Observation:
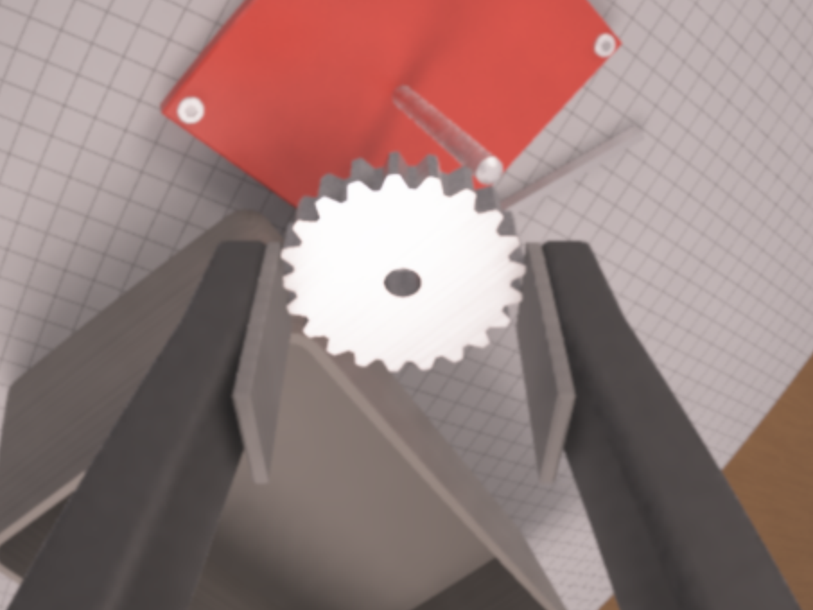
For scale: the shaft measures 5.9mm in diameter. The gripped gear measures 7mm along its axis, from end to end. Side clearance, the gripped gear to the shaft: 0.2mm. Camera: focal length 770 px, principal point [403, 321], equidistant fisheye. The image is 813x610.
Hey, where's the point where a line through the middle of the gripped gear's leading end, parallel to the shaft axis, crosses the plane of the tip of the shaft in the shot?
[354, 186]
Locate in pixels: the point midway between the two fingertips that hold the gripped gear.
[403, 285]
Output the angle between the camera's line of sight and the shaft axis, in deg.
32.8
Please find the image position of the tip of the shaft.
[492, 173]
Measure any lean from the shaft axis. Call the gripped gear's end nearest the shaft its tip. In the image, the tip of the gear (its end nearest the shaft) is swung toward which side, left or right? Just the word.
right
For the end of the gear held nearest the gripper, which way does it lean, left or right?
left
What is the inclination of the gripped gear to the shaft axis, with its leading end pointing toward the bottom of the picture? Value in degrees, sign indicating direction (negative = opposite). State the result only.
-8.2
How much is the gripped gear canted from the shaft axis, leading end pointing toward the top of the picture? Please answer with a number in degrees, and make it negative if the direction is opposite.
8.2
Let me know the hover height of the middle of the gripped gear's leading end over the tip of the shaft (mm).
30
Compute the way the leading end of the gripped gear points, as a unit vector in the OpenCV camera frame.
[0.00, -0.66, 0.75]
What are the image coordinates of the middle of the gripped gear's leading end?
[402, 255]
